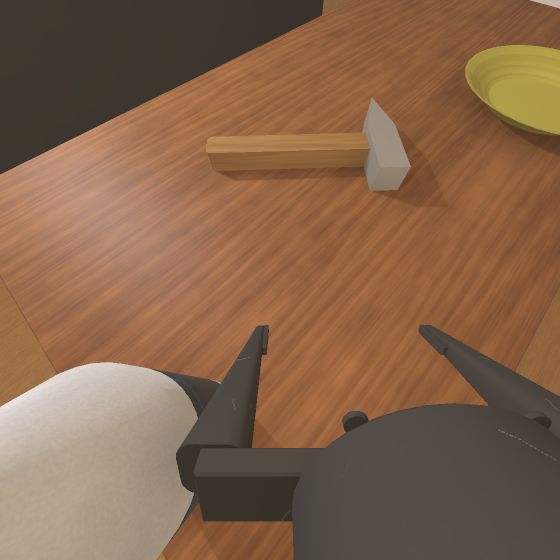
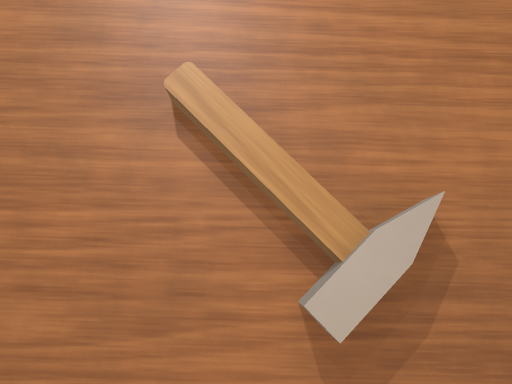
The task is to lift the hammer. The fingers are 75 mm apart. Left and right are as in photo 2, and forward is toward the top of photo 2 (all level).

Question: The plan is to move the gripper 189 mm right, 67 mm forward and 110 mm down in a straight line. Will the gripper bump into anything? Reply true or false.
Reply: true
